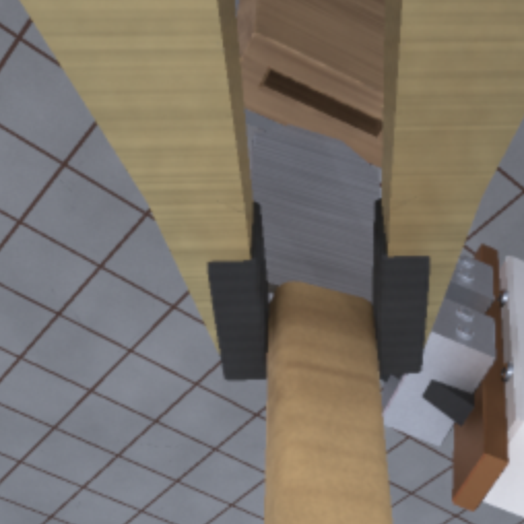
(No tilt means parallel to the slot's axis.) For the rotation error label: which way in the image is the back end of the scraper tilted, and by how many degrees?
Right, 2°
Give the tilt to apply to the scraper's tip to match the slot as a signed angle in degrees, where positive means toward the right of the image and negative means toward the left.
+2°
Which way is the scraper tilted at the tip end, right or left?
Left
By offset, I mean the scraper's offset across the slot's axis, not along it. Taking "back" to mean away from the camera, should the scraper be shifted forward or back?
back
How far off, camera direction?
2 mm too close to the camera.
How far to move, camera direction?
2 mm away from the camera.
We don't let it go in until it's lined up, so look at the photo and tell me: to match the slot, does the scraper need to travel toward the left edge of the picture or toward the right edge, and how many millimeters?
Toward the right edge, 2 mm
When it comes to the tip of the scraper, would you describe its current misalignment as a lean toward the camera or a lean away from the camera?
Toward
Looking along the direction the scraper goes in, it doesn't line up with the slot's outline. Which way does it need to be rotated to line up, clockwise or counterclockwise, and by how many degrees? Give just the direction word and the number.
clockwise 6
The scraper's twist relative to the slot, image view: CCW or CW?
CCW
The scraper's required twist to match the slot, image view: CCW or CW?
CW
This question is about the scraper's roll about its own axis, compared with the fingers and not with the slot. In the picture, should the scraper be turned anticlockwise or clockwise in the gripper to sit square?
anticlockwise
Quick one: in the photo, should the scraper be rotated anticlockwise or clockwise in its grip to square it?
It should be rotated anticlockwise in its grip.
